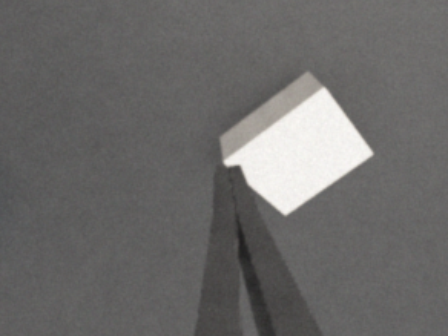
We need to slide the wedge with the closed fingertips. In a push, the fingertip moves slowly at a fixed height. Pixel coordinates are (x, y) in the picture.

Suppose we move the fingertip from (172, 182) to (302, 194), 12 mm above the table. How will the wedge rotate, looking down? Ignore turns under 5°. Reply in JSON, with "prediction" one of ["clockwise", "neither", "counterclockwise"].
{"prediction": "counterclockwise"}
